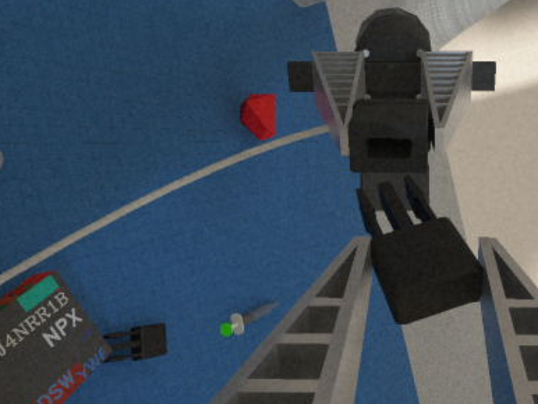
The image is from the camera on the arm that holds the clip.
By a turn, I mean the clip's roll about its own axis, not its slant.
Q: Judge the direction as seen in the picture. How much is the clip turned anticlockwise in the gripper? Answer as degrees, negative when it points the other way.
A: 6

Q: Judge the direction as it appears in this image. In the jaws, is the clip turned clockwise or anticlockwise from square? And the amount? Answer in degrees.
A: 6° anticlockwise

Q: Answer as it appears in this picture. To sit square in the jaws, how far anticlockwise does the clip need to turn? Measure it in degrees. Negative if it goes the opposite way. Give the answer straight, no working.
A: -6

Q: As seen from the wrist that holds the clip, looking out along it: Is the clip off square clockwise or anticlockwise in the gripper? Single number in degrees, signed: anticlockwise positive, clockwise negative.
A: 6
